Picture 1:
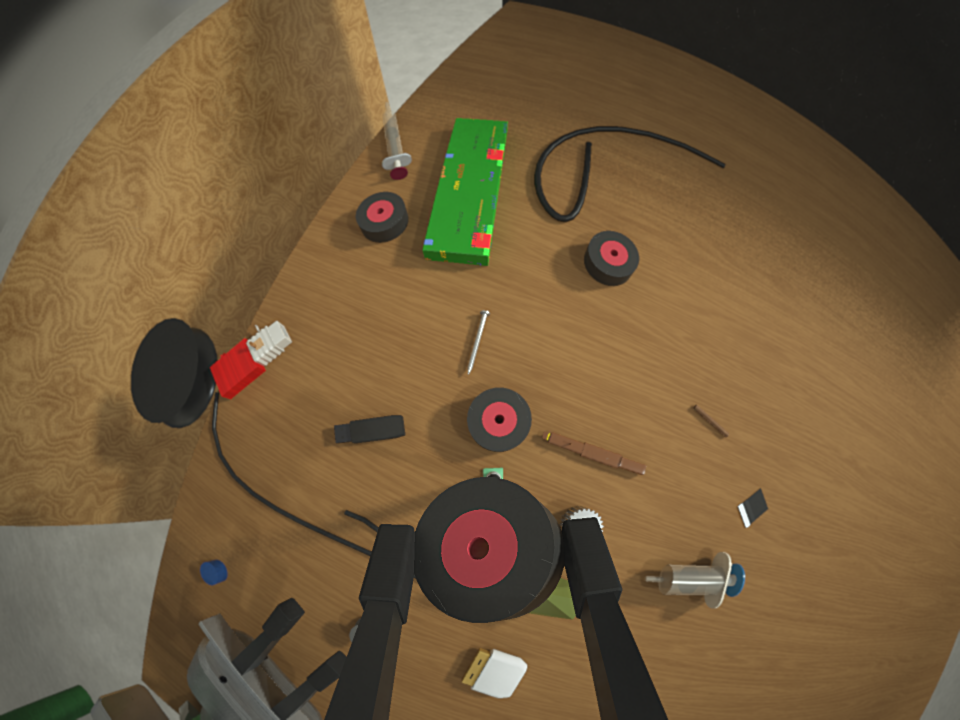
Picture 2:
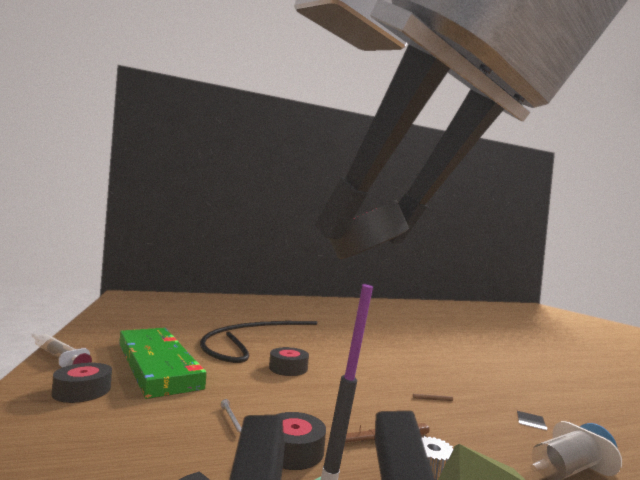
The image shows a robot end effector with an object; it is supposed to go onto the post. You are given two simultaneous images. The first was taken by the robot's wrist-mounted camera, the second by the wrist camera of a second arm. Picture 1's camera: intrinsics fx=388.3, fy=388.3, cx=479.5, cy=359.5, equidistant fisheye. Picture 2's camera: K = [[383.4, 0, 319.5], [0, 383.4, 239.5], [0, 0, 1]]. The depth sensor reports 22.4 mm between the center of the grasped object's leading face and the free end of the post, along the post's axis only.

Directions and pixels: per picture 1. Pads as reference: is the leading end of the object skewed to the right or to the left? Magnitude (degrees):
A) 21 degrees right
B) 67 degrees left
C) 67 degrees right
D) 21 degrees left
A
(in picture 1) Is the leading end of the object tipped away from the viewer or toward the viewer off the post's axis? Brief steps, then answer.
Leading end at (499, 555)
10 mm back along its center line: (486, 551)
If it were straight, that would be at (500, 568)
The difference has a component of 15.9 px toward the viewer
At about 3.34 px/mm, that's 15.9 / 3.34 = 4.8 mm
Its tail end leans asin(4.8 / 10) = 29° that way, so its leading end points away from the viewer
Final answer: away
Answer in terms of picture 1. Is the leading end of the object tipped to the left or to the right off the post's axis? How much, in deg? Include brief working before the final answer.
Leading end at (499, 555)
10 mm back along its center line: (486, 551)
If it were straight, that would be at (500, 568)
The difference has a component of 11.8 px to the left
At about 3.77 px/mm, that's 11.8 / 3.77 = 3.1 mm
Its tail end leans asin(3.1 / 10) = 18° that way, so its leading end points to the right
Final answer: 18 degrees right
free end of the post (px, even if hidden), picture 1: (500, 533)
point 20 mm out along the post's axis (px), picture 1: (503, 553)
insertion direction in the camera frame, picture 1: [0.01, 0.13, 0.99]
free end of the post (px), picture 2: (367, 286)
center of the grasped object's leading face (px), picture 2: (373, 243)
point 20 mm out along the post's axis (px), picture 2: (375, 248)
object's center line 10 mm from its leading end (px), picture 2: (365, 226)
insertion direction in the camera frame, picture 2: [-0.18, 0.98, 0.11]
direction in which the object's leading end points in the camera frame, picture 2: [0.41, 0.91, 0.02]
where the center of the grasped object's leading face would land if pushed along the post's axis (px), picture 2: (365, 285)
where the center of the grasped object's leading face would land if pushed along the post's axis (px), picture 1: (496, 532)
